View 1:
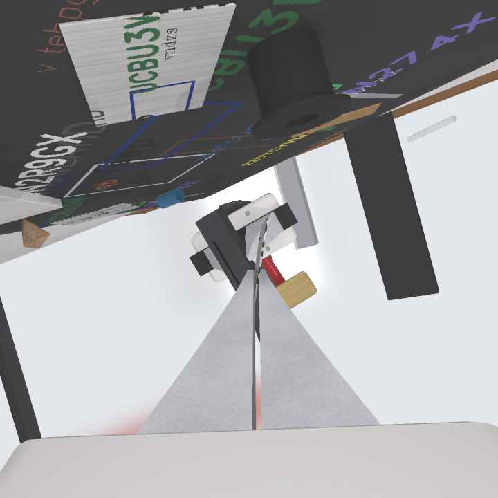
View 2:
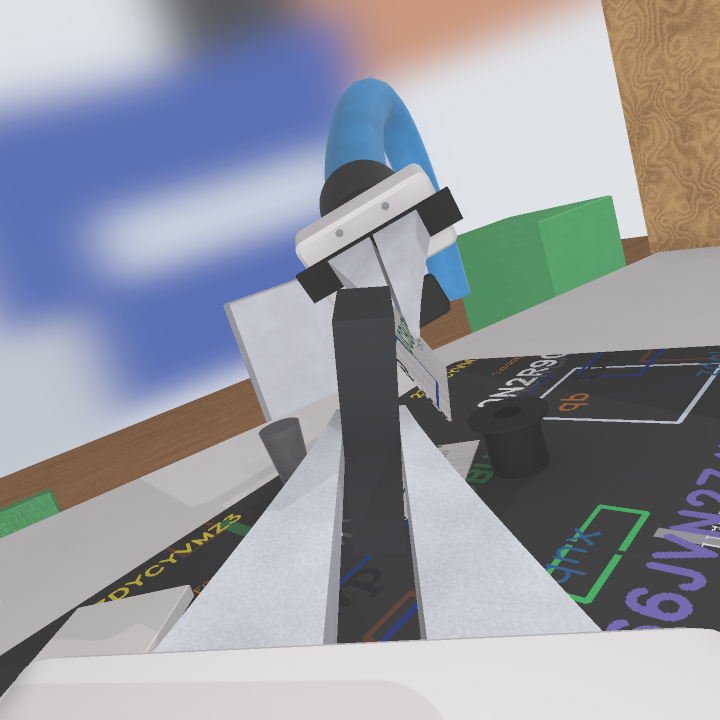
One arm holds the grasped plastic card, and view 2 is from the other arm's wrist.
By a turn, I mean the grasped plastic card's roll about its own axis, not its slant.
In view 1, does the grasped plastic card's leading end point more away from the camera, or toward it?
away
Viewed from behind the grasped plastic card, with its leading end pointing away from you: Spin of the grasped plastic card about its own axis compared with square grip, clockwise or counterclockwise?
clockwise
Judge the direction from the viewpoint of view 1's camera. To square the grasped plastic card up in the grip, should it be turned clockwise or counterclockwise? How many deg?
counterclockwise, 12 degrees
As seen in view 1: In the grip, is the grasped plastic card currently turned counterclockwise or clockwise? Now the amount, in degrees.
clockwise, 12 degrees
